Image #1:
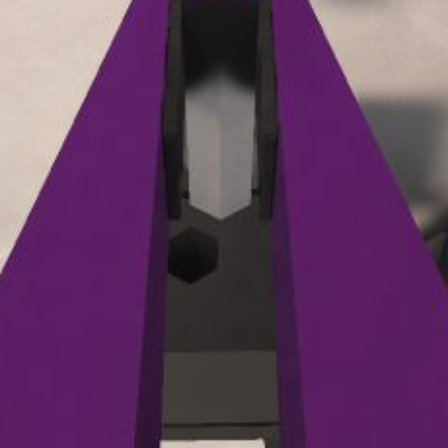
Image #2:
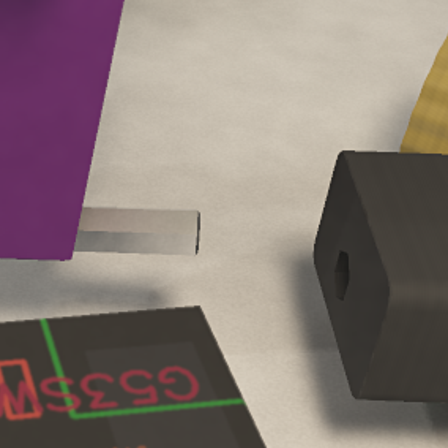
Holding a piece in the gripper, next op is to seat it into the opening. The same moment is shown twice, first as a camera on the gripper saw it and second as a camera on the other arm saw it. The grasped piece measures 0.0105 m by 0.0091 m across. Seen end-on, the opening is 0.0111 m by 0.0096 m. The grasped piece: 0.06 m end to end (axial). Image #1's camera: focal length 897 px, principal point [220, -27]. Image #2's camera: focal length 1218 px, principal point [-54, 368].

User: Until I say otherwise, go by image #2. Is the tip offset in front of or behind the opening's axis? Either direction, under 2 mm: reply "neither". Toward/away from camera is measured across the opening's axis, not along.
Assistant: Behind

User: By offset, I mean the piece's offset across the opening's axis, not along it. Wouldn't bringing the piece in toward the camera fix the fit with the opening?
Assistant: Yes

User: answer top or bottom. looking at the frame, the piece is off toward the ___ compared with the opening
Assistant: top

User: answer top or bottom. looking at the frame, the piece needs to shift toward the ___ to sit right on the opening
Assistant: bottom

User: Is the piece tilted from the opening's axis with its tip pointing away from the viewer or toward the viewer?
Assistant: Toward

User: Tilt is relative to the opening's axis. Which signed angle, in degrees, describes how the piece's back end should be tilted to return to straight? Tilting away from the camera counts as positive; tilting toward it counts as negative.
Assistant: -7°
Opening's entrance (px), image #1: [191, 254]
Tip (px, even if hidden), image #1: [220, 191]
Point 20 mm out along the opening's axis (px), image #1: [176, 200]
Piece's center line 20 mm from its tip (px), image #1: [220, 109]
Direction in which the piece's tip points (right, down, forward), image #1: [0.00, 0.73, 0.68]
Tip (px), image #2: [198, 232]
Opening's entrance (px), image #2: [341, 275]
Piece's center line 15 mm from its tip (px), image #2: [125, 230]
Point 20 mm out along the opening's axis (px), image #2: [242, 271]
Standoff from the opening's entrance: 0.0286 m
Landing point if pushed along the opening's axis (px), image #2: [338, 237]
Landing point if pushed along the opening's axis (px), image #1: [235, 272]

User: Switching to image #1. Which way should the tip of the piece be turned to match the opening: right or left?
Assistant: Right

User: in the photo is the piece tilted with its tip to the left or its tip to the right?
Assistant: left
